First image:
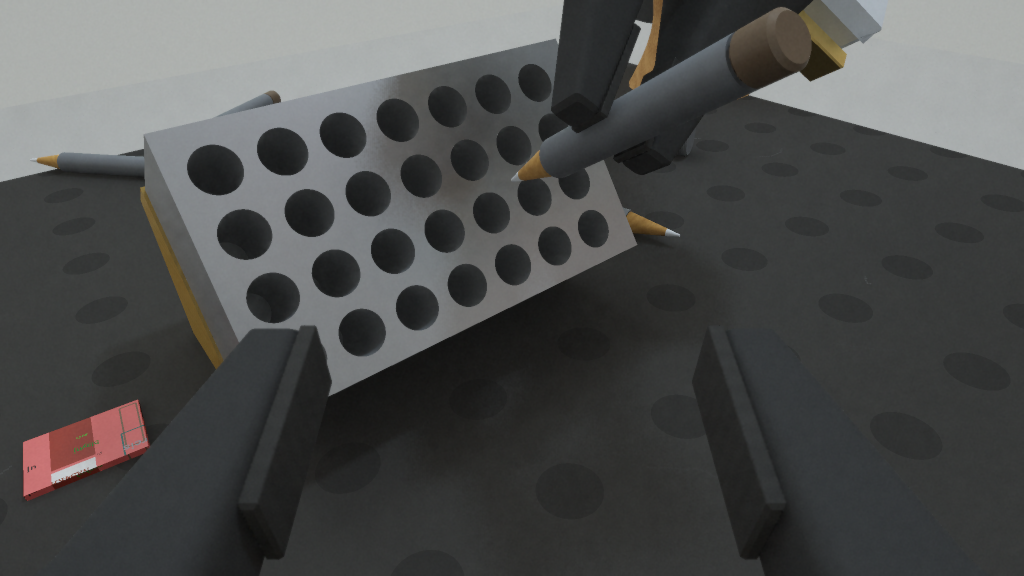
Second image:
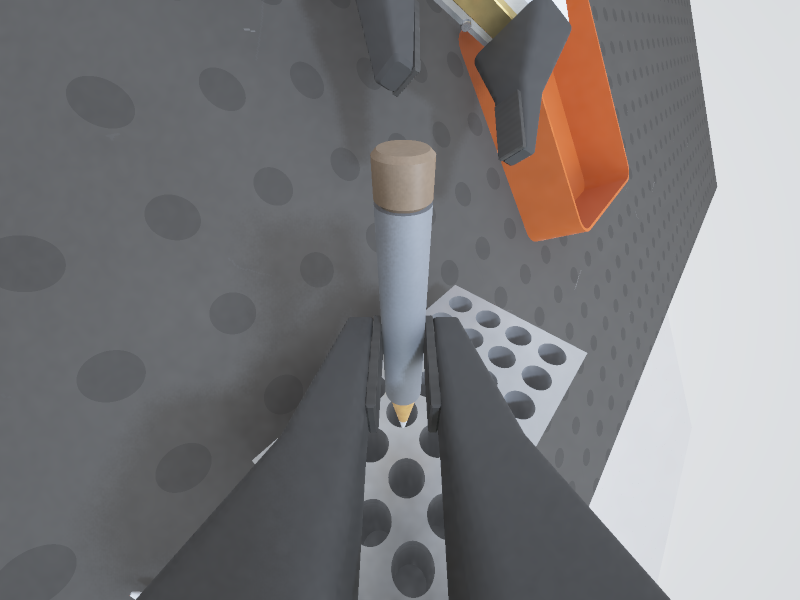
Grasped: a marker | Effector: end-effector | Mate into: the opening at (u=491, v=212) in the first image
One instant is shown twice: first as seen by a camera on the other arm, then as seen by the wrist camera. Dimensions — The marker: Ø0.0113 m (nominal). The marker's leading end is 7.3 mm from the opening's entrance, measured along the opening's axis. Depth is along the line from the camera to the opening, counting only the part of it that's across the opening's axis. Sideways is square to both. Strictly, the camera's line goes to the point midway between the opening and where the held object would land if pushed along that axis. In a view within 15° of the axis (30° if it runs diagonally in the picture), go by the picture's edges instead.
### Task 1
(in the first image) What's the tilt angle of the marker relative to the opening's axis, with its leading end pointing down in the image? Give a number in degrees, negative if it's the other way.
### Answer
-1
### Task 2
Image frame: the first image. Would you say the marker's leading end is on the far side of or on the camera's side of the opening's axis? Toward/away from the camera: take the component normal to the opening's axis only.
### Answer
Far side
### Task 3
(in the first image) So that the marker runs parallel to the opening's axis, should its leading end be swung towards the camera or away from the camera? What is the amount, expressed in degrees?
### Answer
1° towards
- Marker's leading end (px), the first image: (512, 180)
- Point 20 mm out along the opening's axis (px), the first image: (524, 196)
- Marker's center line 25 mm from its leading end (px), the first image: (558, 157)
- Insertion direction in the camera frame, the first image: [-0.49, 0.13, 0.86]
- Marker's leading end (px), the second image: (403, 426)
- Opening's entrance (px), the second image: (401, 411)
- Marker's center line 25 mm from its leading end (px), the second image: (403, 388)
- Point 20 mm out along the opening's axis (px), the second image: (402, 385)
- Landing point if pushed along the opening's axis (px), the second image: (403, 435)
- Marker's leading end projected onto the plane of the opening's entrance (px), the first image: (501, 186)
